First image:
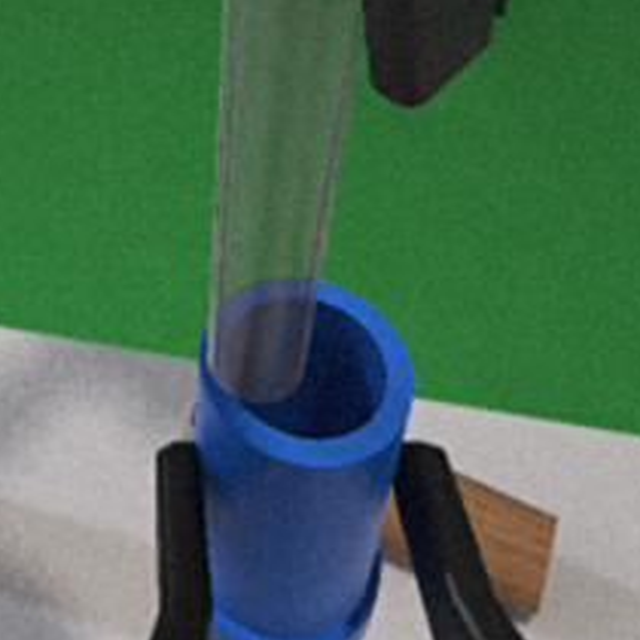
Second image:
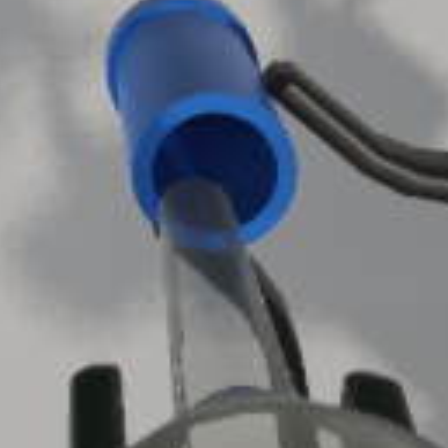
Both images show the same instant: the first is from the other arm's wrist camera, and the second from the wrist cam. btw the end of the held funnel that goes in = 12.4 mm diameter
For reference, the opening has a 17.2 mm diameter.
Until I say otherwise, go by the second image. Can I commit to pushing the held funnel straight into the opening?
No. Swing the held funnel's rear end 3.5° further from the camera, pivoting on its tip. Move the held funnel 4.0 mm to the right and 4.0 mm nearer to the camera. Then slide it straight in.
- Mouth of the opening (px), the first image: [305, 363]
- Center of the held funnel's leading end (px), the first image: [255, 361]
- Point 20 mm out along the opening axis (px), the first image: [325, 232]
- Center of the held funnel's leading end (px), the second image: [195, 213]
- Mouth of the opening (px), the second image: [214, 172]
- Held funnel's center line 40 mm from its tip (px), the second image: [232, 391]
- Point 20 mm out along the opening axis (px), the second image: [239, 250]
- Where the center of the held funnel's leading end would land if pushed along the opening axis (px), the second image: [193, 207]
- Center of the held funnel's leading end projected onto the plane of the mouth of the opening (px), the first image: [254, 371]
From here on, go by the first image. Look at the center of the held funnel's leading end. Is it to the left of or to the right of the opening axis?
Left
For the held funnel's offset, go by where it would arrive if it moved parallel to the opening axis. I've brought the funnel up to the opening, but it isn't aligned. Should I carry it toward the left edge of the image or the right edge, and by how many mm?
The right edge, 5.2 mm
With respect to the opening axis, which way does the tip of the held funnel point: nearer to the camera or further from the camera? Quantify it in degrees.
Nearer, 3.7°
